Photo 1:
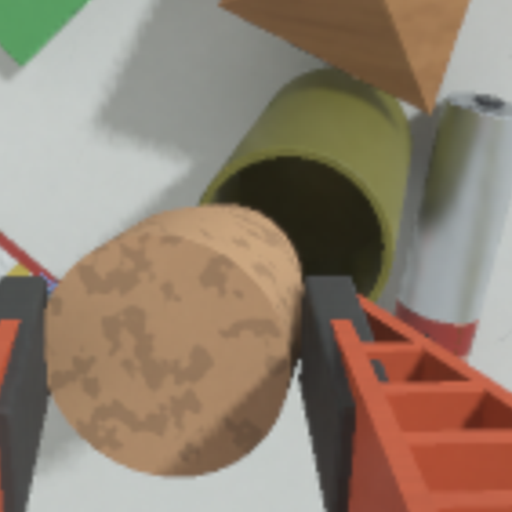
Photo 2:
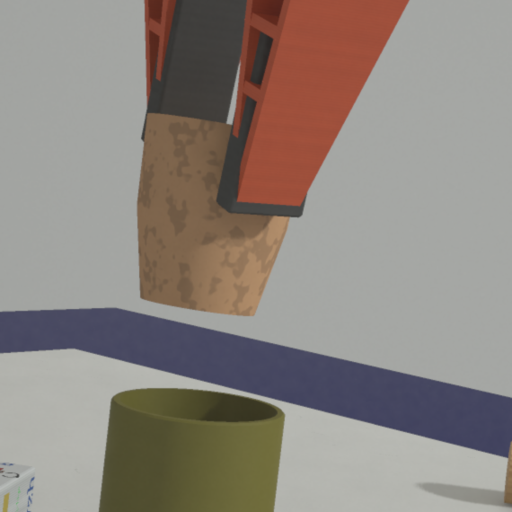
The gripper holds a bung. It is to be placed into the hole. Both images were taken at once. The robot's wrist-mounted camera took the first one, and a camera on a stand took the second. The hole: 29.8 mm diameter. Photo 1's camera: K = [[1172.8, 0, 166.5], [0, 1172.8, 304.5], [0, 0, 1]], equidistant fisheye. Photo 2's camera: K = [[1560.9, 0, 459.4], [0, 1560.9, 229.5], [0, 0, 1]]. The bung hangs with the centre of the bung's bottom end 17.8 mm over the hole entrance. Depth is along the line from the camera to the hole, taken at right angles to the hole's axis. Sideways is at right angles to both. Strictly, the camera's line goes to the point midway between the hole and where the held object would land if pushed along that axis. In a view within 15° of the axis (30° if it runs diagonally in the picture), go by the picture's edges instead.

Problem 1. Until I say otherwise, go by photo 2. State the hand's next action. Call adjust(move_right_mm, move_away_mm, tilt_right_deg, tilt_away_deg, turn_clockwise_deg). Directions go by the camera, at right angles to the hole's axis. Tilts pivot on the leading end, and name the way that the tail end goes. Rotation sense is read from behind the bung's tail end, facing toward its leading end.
adjust(2.4, -6.6, -3, -3, 0)
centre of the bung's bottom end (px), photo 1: (226, 277)
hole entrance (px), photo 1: (290, 246)
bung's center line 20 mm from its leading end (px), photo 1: (192, 320)
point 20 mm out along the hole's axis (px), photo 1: (271, 292)
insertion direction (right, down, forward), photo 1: [0.24, -0.37, 0.90]
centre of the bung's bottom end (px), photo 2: (197, 306)
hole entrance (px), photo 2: (199, 404)
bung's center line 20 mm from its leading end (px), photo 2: (214, 204)
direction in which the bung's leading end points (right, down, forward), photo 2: [-0.16, 0.99, -0.01]
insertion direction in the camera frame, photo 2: [-0.12, 0.99, 0.06]
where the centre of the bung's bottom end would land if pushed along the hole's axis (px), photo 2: (187, 397)
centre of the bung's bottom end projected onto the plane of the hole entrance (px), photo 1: (247, 238)
